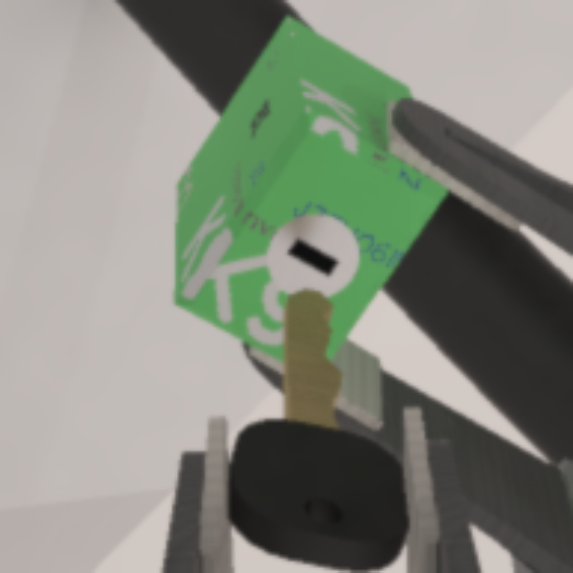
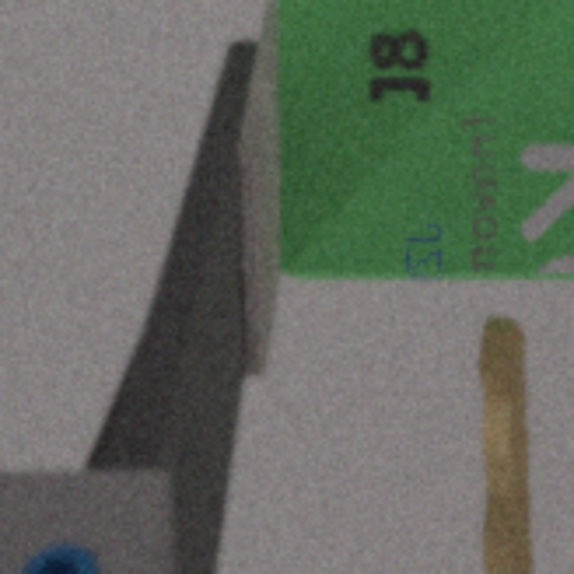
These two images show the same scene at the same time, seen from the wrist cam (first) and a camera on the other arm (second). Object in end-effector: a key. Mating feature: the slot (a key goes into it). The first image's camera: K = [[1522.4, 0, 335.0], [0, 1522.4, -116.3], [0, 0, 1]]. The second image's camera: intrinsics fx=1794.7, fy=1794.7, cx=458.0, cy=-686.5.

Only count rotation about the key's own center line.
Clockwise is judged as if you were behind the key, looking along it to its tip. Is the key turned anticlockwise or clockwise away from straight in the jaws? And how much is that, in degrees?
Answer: clockwise, 16 deg
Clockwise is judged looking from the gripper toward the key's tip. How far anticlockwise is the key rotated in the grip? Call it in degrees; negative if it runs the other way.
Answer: -16
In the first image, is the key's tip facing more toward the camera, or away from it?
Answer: away
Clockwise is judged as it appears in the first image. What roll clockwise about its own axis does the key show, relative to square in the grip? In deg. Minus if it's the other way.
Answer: +16
